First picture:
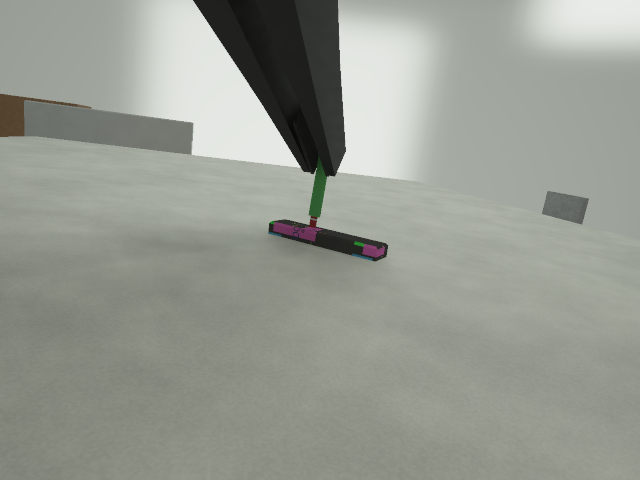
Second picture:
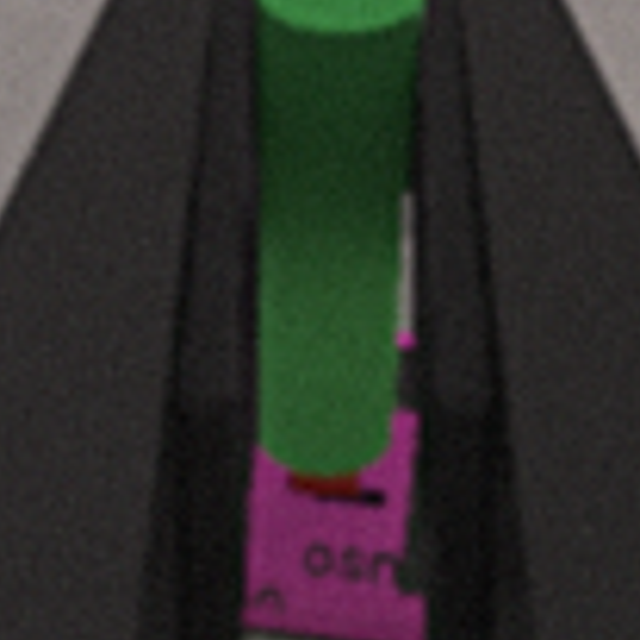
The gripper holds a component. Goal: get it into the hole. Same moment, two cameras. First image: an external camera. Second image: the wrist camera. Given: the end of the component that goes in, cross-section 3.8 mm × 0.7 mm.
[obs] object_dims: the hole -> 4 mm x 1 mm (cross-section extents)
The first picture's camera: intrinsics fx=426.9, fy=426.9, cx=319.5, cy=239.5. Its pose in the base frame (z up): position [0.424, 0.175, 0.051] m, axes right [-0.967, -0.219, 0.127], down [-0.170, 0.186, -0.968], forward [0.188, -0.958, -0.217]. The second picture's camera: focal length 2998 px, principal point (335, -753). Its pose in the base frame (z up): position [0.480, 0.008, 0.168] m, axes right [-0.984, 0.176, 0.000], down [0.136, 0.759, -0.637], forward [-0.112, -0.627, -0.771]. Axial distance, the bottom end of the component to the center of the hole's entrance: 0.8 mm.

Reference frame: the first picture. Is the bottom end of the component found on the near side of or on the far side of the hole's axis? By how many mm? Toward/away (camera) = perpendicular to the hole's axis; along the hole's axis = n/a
far side, 1 mm
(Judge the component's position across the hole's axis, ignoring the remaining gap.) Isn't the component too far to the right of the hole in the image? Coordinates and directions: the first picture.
No
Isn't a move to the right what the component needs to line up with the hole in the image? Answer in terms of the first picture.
Yes
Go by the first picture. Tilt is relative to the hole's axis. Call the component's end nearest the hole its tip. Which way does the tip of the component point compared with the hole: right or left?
Left
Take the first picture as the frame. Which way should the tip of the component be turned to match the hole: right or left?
Right
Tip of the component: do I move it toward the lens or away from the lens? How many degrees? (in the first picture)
Away from the lens, 4°
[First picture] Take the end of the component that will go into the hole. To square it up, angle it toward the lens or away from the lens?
Away from the lens
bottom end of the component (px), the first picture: (312, 227)
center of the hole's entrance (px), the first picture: (314, 229)
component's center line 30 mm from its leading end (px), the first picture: (322, 170)
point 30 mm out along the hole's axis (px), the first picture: (321, 172)
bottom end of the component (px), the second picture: (324, 487)
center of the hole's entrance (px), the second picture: (348, 494)
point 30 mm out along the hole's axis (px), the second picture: (350, 276)
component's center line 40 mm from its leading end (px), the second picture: (336, 101)
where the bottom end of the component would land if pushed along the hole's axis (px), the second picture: (324, 492)
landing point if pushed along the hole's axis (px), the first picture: (312, 228)
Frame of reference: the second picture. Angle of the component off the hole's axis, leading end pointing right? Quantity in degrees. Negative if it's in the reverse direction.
-1
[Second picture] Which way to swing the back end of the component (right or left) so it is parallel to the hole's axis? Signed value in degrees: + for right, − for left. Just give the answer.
-1
